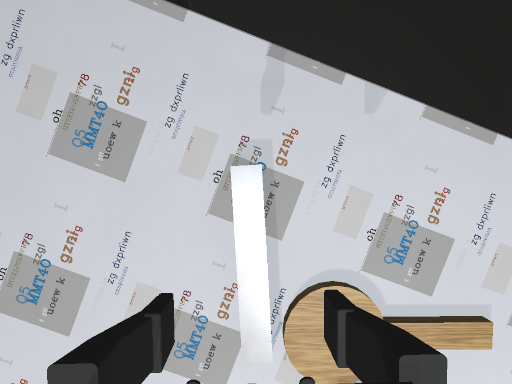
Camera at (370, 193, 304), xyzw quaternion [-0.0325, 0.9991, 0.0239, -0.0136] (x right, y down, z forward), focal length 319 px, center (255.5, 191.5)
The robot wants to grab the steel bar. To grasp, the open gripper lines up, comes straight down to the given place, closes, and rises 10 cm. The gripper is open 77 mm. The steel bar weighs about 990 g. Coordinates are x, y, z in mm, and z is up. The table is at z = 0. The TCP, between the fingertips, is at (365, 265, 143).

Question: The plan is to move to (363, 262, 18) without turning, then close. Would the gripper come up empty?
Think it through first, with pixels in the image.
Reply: Open fingertips: (208, 252) and (293, 251)
Their height above the table: 18 mm
Way in: clear.
The fingers overlap it by 8 mm from their tips.
Width at the pads: 27 mm
Once gripped, the pads press on it head-on.
Weight: about 990 g
Center of mass: (251, 261), 11 mm horizontally from the middle of where it's gripped
The pads can hold that.
Answer: No.

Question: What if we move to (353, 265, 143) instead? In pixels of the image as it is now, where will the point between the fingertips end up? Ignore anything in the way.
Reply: (272, 317)

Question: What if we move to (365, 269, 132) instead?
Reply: (249, 314)
